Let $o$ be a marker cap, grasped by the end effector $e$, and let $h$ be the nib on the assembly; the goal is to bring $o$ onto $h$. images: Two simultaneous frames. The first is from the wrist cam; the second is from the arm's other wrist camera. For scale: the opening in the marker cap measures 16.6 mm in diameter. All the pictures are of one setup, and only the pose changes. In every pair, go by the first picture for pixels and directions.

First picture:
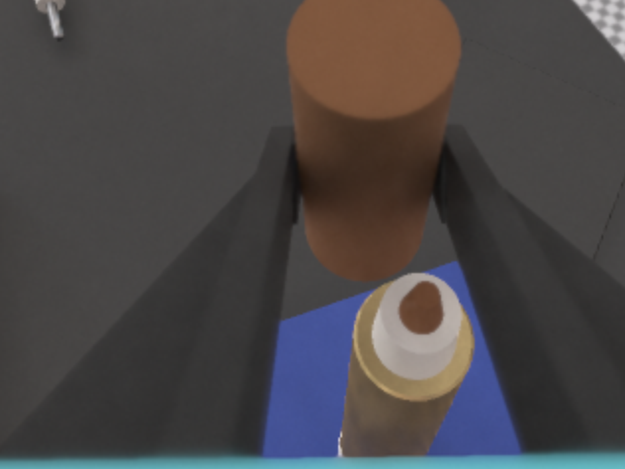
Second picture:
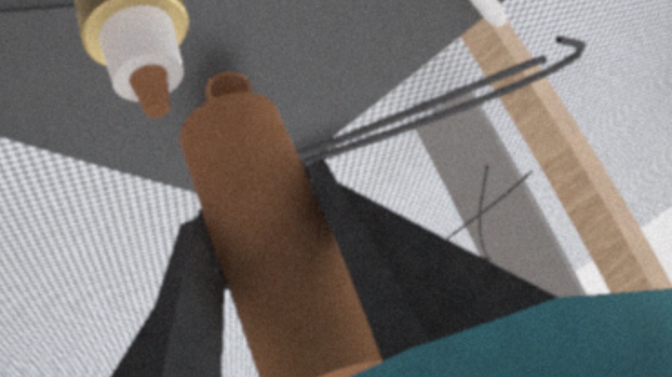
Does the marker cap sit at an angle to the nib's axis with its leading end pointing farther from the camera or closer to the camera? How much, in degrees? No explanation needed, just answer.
Farther, 4 degrees
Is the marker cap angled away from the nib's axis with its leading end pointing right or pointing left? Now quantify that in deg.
Right, 1 degree
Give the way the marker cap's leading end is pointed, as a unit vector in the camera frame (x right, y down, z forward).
[0.00, 0.56, 0.83]

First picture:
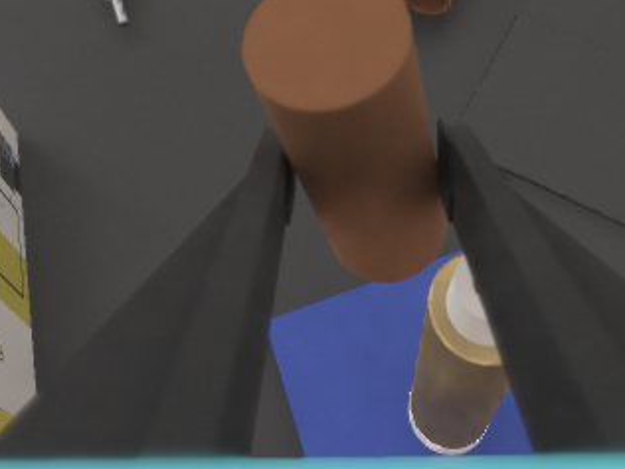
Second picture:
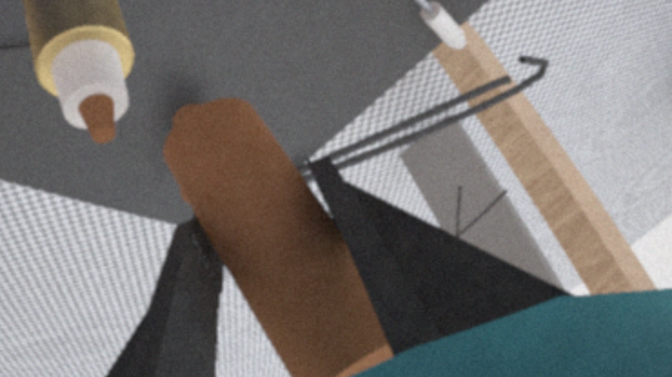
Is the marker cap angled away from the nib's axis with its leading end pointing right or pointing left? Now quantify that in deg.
Right, 8 degrees
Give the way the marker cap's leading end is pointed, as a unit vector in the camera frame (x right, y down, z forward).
[0.17, 0.58, 0.80]

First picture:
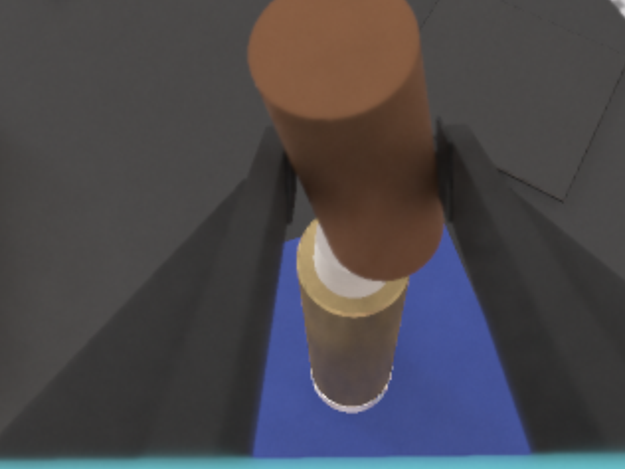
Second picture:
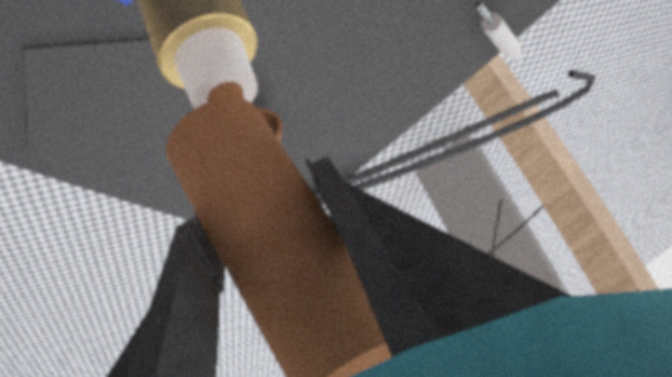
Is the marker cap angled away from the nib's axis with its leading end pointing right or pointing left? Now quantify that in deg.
Right, 8 degrees
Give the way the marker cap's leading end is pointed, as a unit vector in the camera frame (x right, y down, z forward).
[0.15, 0.56, 0.81]

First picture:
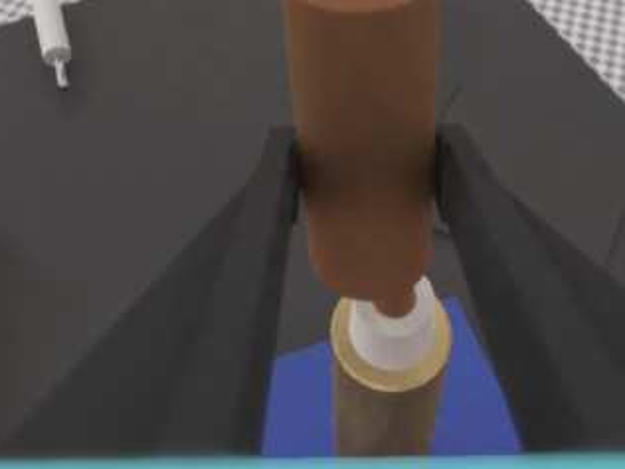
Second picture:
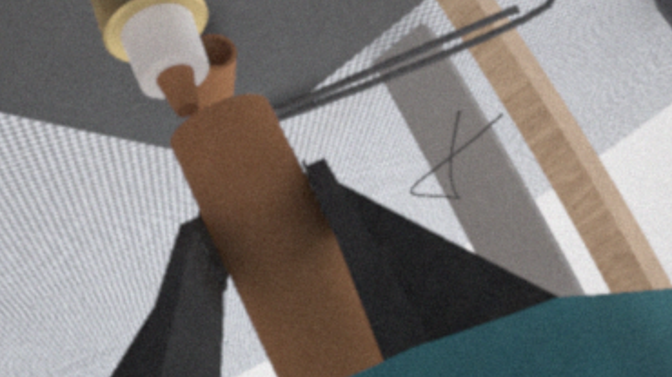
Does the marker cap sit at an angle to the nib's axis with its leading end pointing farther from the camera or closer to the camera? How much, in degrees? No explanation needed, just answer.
Closer, 8 degrees
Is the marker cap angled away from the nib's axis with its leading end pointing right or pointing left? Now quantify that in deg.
Right, 3 degrees
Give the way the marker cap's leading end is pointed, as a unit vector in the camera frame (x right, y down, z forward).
[0.04, 0.79, 0.61]
